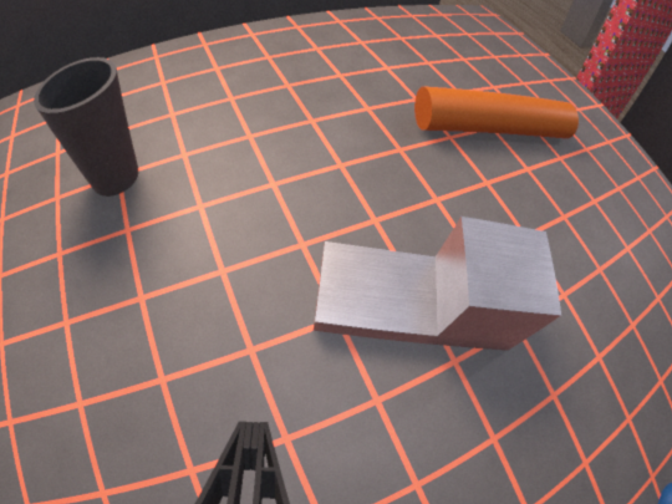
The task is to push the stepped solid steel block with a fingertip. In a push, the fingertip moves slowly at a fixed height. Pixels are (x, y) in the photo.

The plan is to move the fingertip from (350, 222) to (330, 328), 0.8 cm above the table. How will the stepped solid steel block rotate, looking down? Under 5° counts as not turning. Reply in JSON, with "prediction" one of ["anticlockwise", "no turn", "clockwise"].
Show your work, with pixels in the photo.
In the photo, it goes mostly down.
The center of mass is at (461, 290). Projected to the push's height, it's at (451, 301).
The push's line passes left of the center of mass.
Pushing down, left of the center of mass, turns it counterclockwise.
Answer: {"prediction": "anticlockwise"}
